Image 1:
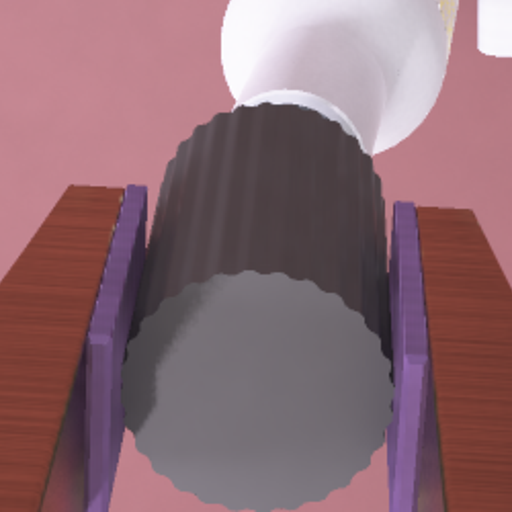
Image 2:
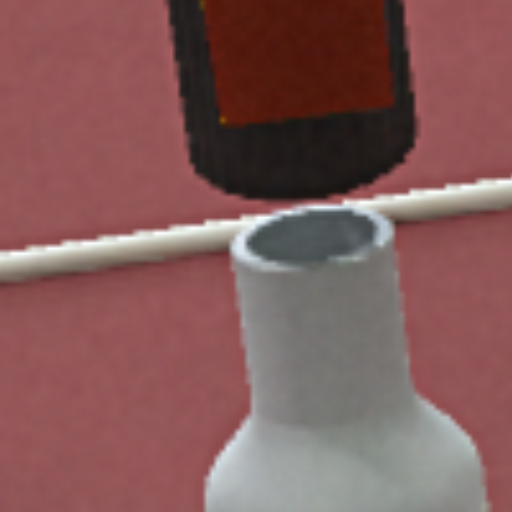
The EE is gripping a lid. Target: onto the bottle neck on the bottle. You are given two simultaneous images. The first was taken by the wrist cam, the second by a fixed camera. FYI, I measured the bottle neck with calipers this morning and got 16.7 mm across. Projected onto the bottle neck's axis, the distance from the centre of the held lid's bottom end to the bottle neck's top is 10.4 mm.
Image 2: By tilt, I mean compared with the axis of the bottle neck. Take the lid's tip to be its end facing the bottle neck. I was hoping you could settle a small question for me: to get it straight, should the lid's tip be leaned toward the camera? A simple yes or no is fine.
Yes

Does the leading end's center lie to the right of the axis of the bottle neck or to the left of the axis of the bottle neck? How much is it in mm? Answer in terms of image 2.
0 mm

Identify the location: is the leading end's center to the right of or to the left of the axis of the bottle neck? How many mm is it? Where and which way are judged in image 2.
0 mm
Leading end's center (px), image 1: (271, 205)
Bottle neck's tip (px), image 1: (291, 160)
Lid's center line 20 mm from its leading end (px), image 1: (262, 321)
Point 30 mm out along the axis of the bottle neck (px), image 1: (233, 320)
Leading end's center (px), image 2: (303, 142)
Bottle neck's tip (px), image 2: (311, 235)
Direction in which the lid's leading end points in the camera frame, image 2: [0.05, 0.86, 0.50]
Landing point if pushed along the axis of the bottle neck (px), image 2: (315, 234)
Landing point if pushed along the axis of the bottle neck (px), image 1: (289, 157)
